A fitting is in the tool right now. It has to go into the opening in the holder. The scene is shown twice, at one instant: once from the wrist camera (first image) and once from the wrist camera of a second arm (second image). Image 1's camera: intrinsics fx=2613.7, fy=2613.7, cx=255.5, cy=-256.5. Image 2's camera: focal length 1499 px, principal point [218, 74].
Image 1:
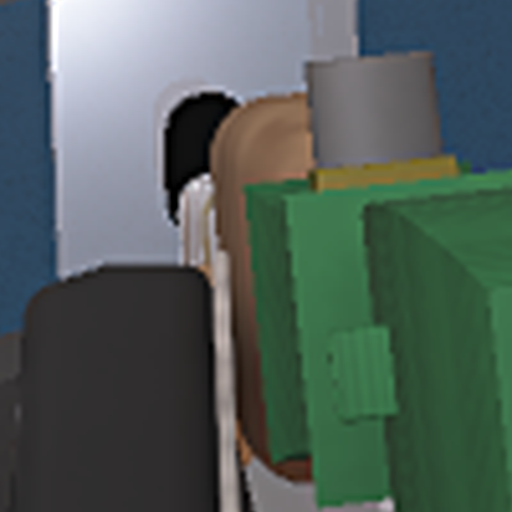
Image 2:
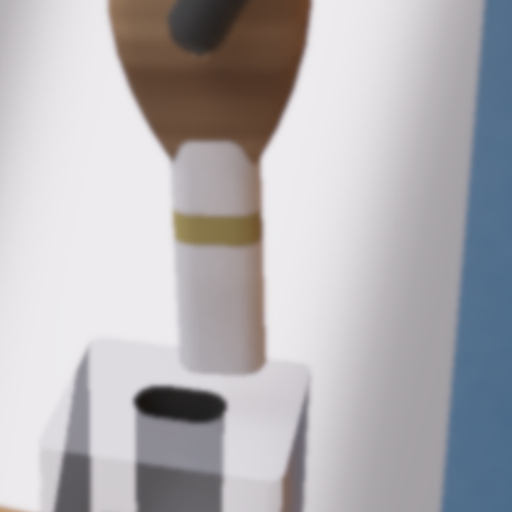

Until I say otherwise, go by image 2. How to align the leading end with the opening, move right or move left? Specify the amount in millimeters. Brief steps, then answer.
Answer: Leading end at [222, 362], opening at [180, 403]
Gap along the axis ≈ 4.5 mm
Pushed straight in, it lands at [221, 409]
Its miss has a component of 41.9 px right
Scale that way ≈ 12.12 px/mm
Offset = 41.9 / 12.12 = 3.5 mm
Answer: left, 3.5 mm
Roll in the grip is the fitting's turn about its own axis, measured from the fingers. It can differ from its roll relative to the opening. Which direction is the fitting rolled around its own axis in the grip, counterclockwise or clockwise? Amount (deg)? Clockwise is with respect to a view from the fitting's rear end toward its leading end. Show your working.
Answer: Across its leading end, its midline runs from [179, 360] to [266, 364]
Square in the fingers, that would run from [180, 358] to [265, 367]
So it's rolled about 6° counterclockwise
Answer: counterclockwise, 6 deg
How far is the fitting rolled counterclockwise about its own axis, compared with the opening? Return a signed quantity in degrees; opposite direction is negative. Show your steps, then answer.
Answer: Across its leading end, its midline runs from [179, 360] to [266, 364]
Matched to the opening, that would run from [180, 359] to [266, 366]
So it's rolled about 3° counterclockwise
Answer: 3
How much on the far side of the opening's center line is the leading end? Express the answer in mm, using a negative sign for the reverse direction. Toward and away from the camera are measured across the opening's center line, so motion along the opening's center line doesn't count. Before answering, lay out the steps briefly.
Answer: Leading end at [222, 362], opening at [180, 403]
Gap along the axis ≈ 4.5 mm
Pushed straight in, it lands at [221, 409]
Its miss has a component of 4.9 px closer to the camera
Scale that way ≈ 7.15 px/mm
Offset = 4.9 / 7.15 = 0.7 mm
Answer: -0.7
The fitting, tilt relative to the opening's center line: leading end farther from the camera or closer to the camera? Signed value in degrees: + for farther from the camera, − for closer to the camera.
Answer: -3
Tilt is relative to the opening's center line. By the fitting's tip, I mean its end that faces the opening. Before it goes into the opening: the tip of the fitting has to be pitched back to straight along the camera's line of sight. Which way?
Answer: Away from the lens
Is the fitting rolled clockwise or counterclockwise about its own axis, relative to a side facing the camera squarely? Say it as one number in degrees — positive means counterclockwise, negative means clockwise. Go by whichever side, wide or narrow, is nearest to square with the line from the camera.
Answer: -9
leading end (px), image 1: [218, 242]
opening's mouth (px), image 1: [209, 166]
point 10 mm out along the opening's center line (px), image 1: [223, 184]
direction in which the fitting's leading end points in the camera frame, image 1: [-0.13, 0.13, 0.98]
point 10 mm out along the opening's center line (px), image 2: [181, 299]
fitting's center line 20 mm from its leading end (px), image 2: [214, 133]
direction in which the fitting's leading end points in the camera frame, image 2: [0.03, 0.94, 0.33]
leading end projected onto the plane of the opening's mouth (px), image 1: [212, 232]
